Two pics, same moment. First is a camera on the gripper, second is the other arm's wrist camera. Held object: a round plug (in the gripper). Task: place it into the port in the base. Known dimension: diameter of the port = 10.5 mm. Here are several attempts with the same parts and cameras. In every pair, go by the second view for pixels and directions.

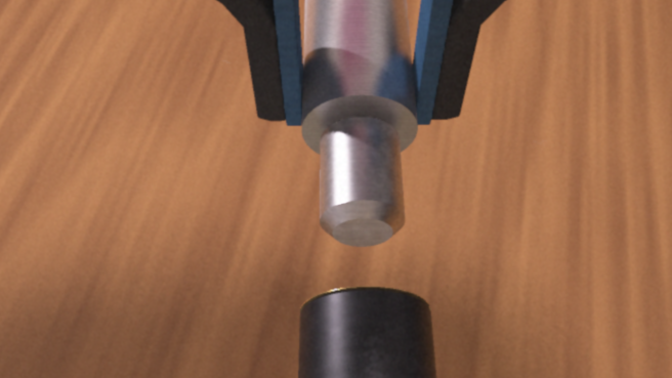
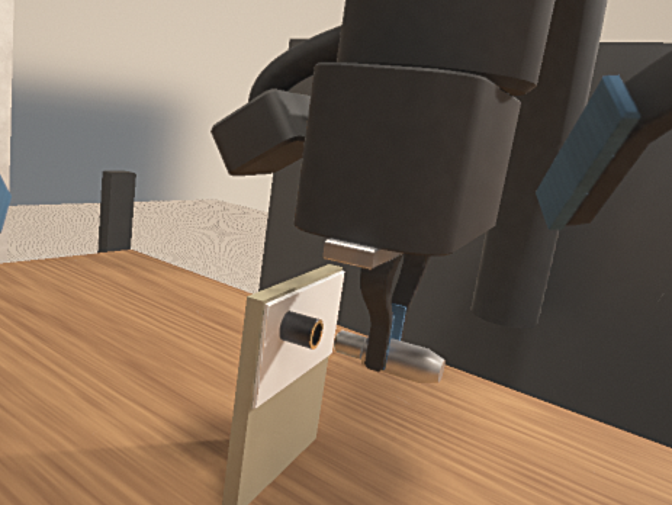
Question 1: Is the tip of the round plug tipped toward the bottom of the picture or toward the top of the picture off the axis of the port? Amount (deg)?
0.0 degrees

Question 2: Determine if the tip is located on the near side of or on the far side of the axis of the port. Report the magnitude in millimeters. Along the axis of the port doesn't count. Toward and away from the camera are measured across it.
0.0 mm

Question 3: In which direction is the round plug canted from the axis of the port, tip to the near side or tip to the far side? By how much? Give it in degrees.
0.0 degrees
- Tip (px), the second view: (336,340)
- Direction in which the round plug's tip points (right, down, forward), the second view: [-0.86, -0.21, 0.46]
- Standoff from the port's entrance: 9.3 mm

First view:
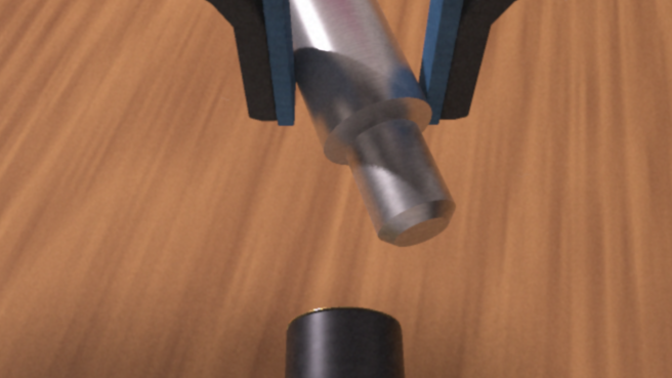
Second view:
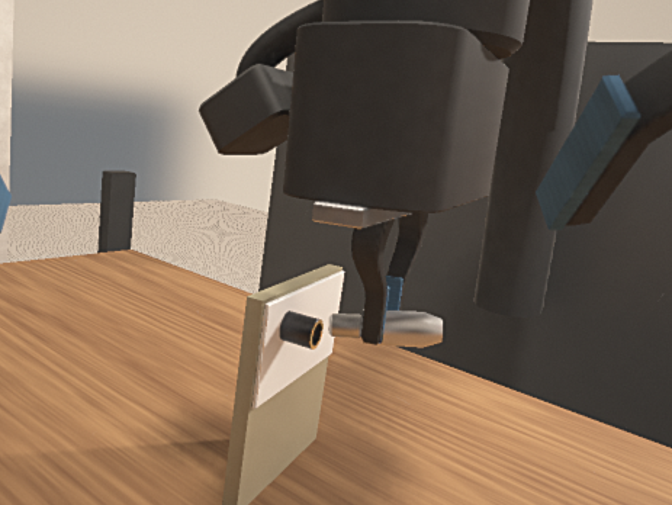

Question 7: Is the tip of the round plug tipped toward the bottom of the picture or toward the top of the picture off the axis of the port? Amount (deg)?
13.1 degrees down

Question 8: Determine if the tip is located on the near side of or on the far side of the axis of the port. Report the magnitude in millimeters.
11.5 mm to the near side

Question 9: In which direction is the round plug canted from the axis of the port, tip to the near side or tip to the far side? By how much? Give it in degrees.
15.6 degrees to the near side
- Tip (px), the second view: (328,324)
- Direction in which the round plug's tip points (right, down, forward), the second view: [-0.98, -0.03, 0.18]
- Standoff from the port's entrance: 8.0 mm

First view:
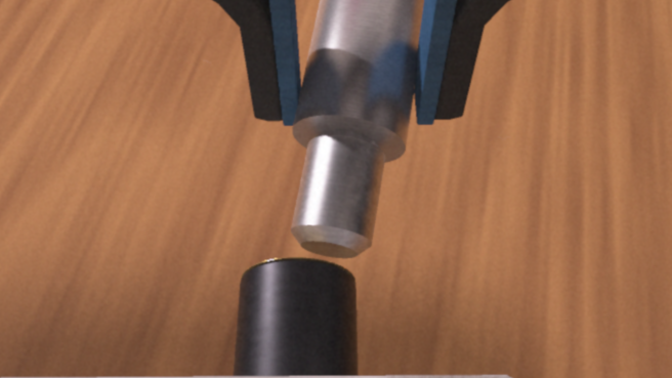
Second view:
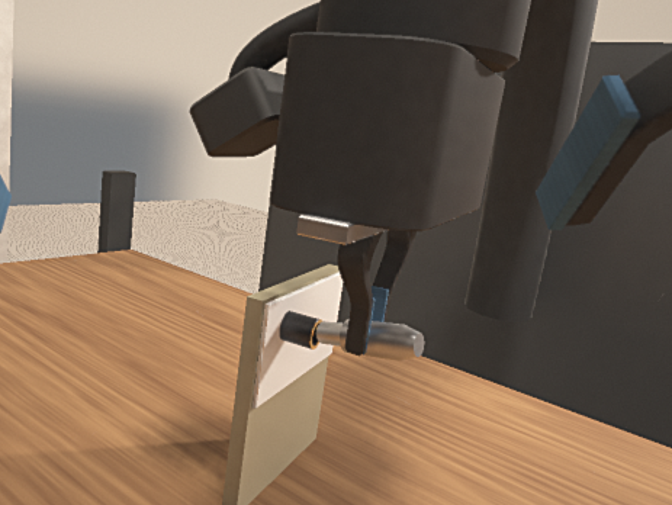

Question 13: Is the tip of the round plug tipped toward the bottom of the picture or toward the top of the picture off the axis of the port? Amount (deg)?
7.3 degrees down

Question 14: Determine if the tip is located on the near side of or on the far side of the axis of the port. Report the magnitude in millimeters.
4.4 mm to the near side

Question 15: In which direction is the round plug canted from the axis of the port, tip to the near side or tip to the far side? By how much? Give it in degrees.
13.8 degrees to the far side
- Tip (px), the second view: (320,332)
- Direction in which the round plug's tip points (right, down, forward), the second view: [-0.77, -0.03, 0.64]
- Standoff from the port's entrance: 2.8 mm
